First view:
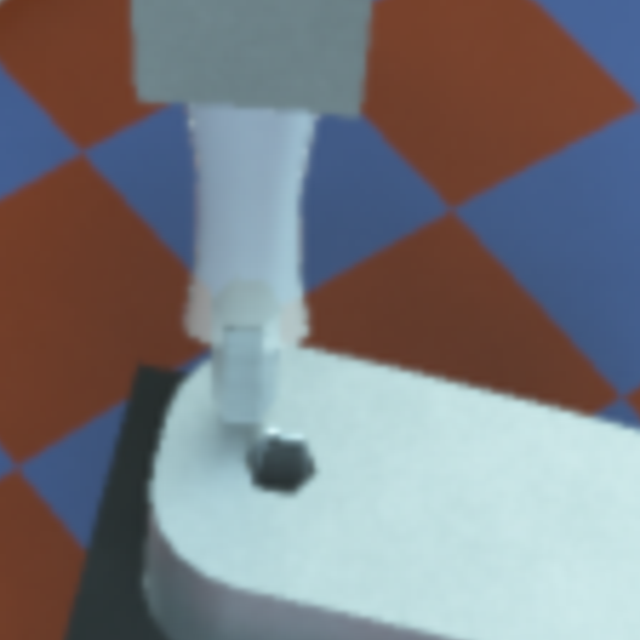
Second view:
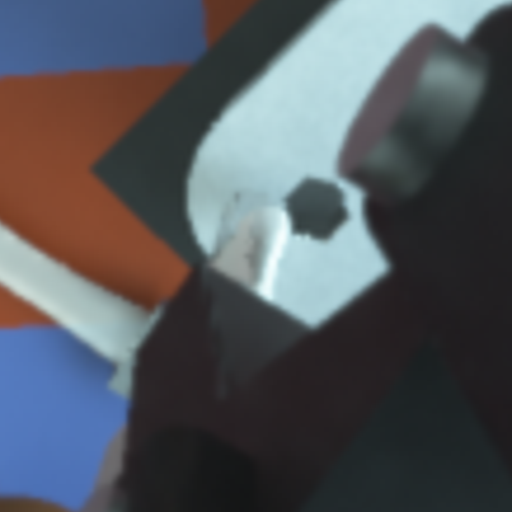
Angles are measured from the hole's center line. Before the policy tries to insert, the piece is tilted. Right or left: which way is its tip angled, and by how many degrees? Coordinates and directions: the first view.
Right, 3 degrees
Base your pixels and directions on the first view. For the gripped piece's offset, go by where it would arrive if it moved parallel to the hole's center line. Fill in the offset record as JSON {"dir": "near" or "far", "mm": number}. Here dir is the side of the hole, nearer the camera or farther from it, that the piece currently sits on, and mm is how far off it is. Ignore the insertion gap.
{"dir": "far", "mm": 4}
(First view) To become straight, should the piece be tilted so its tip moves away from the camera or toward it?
It should be tilted so its tip moves toward the camera.
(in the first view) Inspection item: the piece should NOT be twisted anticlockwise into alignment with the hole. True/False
True
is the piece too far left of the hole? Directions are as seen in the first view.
yes
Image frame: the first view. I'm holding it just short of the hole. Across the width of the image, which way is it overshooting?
To the left.
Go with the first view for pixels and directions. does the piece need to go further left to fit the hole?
no
